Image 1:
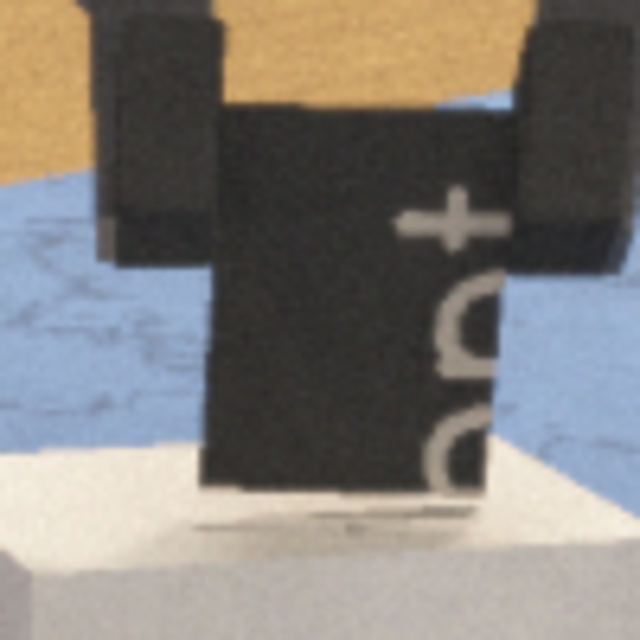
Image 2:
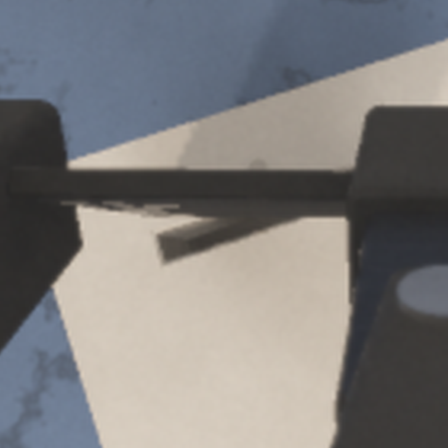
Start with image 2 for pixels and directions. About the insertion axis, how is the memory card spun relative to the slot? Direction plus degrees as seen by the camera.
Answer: CW 19°

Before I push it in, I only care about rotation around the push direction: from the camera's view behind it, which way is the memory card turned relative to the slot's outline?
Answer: Clockwise

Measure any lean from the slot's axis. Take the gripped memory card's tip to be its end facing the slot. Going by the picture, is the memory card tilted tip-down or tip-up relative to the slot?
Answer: tip-up
